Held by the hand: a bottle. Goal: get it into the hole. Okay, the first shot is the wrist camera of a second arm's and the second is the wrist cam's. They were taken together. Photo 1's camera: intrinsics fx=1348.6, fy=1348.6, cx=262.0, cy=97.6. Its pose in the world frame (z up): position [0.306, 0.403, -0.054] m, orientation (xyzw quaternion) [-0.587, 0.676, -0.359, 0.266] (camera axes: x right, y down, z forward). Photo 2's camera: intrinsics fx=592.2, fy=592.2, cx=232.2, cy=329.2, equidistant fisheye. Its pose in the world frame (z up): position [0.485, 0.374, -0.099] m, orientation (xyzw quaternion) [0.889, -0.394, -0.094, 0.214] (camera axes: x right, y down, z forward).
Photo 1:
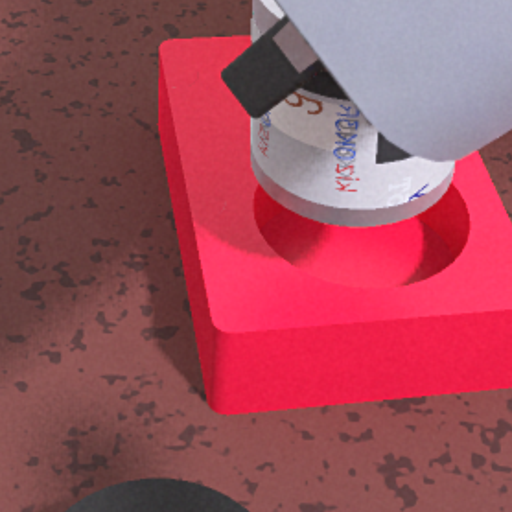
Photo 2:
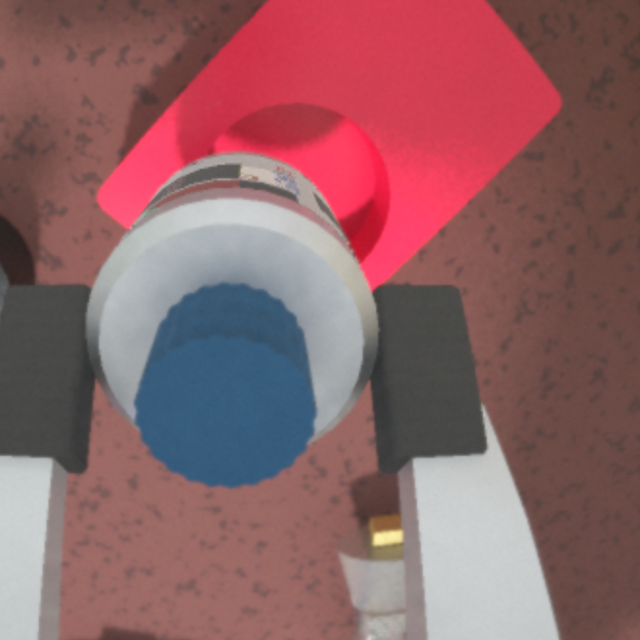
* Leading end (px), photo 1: [351, 166]
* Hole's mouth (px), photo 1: [361, 210]
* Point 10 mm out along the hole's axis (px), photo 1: [368, 165]
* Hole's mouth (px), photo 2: [294, 201]
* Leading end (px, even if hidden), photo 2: [239, 247]
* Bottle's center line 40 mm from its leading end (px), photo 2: [228, 368]
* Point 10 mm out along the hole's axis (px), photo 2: [300, 215]
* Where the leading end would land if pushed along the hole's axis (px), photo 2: [237, 216]
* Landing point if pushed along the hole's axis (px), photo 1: [340, 251]
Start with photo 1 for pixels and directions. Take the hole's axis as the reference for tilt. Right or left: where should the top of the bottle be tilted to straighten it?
right
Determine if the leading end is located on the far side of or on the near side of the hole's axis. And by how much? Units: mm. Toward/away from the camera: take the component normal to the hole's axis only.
Near side, 10.8 mm
